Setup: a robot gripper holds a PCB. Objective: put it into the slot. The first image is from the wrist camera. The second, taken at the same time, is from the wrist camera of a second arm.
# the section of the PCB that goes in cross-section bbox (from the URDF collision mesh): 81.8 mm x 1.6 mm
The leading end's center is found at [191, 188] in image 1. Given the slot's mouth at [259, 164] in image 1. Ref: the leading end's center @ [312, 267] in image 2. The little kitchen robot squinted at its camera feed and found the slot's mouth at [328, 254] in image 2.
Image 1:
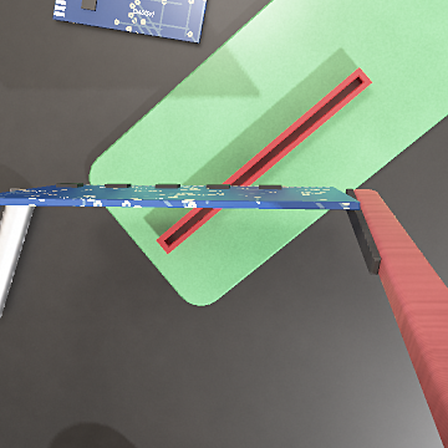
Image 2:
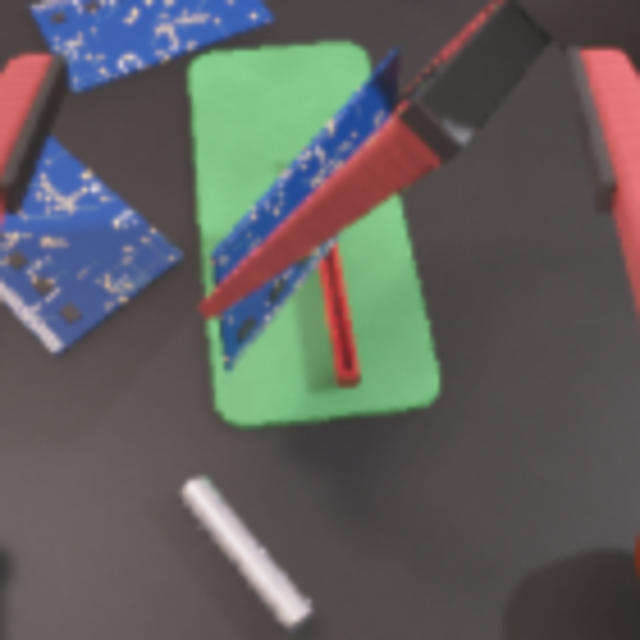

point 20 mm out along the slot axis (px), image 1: [257, 166]
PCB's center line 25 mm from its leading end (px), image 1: [177, 194]
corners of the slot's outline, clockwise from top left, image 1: [166, 238], [355, 78], [360, 84], [170, 244]
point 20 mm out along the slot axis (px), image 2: [330, 214]
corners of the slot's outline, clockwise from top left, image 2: [308, 156], [316, 155], [352, 366], [343, 367]
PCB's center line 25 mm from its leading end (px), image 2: [312, 212]
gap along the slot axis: 21.2 mm
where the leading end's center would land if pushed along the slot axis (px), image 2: [312, 308]
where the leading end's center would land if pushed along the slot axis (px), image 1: [201, 184]

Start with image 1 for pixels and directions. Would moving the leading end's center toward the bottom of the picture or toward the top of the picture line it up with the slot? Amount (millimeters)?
6.5 mm up

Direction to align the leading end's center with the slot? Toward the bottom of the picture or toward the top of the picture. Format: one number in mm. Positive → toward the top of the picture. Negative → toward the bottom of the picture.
6.5

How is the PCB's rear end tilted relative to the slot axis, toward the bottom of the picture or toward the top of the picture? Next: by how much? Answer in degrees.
0°

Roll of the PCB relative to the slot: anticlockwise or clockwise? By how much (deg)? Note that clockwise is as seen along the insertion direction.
41° clockwise

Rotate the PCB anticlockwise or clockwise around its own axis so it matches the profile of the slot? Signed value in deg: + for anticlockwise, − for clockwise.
41

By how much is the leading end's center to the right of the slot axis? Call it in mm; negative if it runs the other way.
-19.1
